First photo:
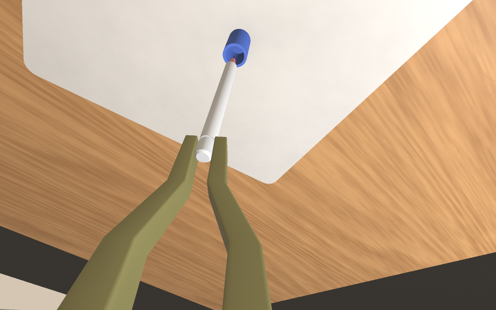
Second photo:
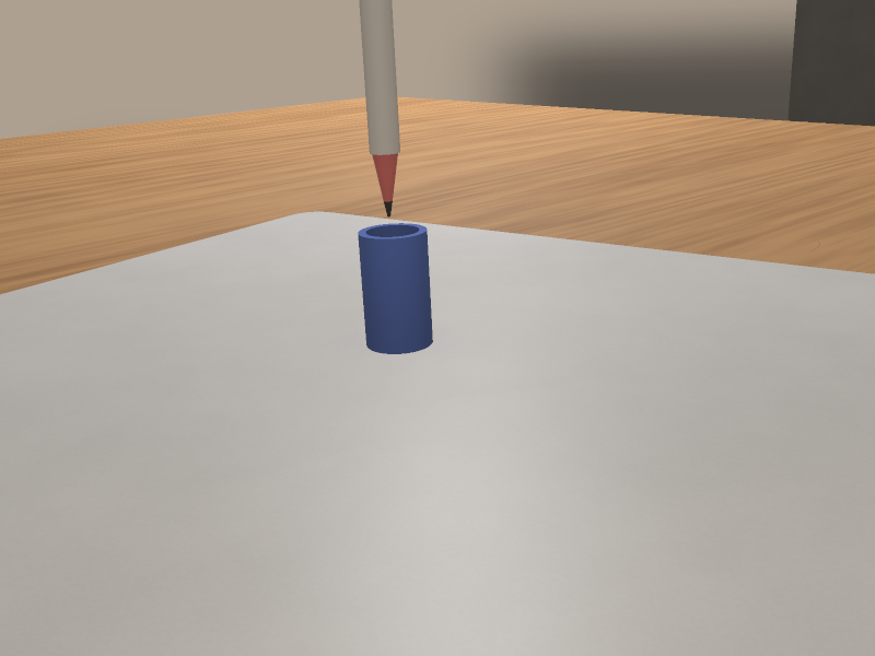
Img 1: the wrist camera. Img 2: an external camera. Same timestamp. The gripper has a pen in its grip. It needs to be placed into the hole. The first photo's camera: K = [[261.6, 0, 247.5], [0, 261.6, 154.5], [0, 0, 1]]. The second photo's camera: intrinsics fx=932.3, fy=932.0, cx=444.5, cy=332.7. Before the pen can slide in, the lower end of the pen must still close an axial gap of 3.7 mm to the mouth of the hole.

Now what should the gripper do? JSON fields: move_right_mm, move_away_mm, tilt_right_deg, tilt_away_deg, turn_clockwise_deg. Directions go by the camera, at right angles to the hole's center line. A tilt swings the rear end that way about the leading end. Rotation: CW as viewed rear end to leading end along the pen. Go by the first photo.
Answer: {"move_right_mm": 0.2, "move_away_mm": 0.6, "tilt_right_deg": 0, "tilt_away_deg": 0, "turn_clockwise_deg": 0}
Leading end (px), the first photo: (234, 56)
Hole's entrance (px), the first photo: (234, 55)
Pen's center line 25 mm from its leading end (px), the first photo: (229, 73)
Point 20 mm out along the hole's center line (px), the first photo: (230, 68)
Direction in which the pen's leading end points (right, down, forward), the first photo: [0.09, -0.68, 0.72]
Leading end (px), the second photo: (389, 216)
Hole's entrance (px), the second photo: (392, 230)
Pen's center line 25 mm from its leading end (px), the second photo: (382, 114)
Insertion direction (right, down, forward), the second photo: [0.04, 0.94, 0.33]
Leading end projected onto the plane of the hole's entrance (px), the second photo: (389, 230)
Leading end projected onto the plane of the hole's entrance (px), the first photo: (234, 54)
